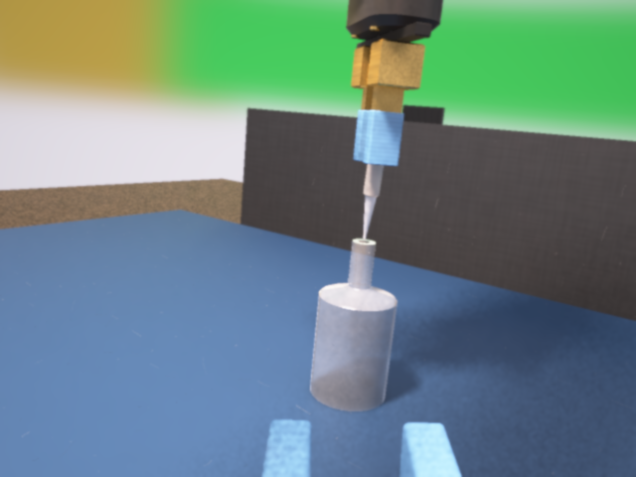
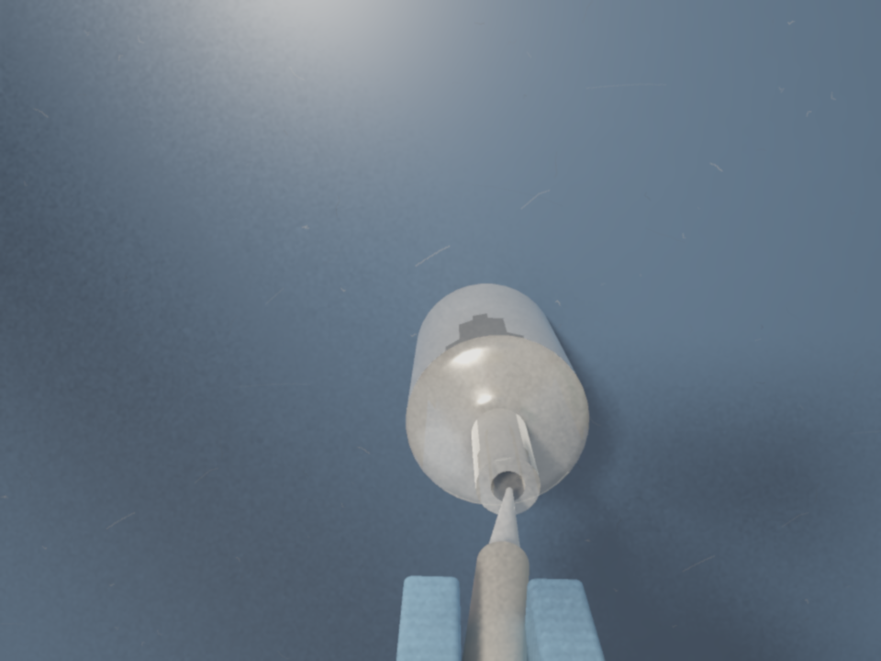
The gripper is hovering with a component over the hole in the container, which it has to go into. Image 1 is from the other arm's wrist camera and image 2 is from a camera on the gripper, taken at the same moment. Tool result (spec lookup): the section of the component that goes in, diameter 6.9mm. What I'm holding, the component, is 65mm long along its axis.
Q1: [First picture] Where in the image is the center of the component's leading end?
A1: [364, 238]
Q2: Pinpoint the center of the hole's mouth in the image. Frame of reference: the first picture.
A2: [364, 241]
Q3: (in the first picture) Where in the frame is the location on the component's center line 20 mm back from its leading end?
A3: [369, 208]
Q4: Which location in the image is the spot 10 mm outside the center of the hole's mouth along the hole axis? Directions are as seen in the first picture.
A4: [365, 226]
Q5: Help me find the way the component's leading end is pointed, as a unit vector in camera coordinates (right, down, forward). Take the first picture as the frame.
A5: [-0.11, 0.94, 0.33]
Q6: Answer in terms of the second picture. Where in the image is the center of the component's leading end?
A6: [509, 490]
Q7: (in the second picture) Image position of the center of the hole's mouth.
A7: [508, 486]
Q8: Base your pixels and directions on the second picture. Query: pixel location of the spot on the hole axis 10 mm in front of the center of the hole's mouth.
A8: [511, 509]
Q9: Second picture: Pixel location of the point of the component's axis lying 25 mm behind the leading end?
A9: [503, 552]
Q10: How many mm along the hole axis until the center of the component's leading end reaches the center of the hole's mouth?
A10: 2 mm
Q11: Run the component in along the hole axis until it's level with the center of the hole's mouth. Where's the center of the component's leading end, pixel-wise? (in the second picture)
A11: [508, 486]
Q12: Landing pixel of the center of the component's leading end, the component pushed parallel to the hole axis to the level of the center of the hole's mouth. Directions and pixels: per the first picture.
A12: [364, 241]
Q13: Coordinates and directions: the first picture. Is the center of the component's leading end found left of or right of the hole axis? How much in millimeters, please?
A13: 0 mm
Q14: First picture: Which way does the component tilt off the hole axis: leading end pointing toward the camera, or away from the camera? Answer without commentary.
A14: away
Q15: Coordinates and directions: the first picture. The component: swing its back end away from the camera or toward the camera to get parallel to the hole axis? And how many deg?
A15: 7 deg away
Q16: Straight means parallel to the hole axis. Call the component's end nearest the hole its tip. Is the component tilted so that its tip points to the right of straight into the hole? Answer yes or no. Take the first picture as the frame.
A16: no
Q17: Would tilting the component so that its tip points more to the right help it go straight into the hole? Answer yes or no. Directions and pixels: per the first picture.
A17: yes
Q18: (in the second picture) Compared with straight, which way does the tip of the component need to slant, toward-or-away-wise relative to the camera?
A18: Toward the camera
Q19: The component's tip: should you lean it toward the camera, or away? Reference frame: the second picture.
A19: toward
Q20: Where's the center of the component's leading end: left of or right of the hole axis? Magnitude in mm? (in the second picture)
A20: 0 mm
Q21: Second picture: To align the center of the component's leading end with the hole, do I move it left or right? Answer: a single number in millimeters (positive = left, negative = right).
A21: 0
